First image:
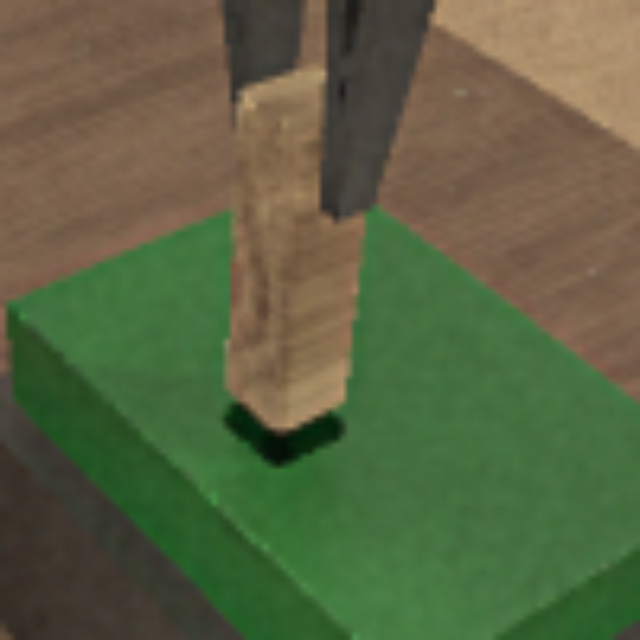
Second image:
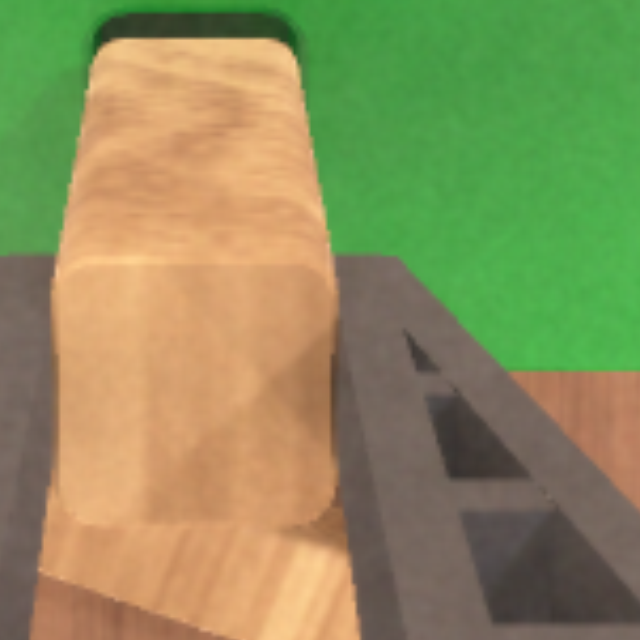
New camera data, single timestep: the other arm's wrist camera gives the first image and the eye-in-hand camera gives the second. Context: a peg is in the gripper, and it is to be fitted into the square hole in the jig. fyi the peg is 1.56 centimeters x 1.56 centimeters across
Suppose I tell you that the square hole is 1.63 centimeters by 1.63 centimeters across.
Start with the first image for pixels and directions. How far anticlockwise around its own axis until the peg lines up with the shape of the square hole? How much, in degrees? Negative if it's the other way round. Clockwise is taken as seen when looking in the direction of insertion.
0

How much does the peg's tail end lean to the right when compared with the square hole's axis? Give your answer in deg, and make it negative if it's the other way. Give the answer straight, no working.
0

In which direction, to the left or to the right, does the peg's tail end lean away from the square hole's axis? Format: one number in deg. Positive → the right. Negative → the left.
0

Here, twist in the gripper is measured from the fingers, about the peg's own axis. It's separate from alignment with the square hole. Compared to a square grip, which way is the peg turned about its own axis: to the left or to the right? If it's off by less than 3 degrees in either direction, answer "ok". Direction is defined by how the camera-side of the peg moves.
ok
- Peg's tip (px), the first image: [285, 392]
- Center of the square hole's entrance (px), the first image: [283, 422]
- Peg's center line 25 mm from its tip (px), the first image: [294, 275]
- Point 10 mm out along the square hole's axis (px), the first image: [286, 378]
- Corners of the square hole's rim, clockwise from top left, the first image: [217, 414], [290, 378], [350, 430], [275, 468]
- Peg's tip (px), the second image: [194, 139]
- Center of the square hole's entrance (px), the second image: [194, 118]
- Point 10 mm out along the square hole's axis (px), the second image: [194, 149]
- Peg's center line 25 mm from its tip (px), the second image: [194, 229]
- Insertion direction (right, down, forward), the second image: [0.00, -0.29, 0.96]
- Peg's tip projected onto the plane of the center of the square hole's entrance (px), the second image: [194, 118]
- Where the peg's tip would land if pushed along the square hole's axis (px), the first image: [283, 422]
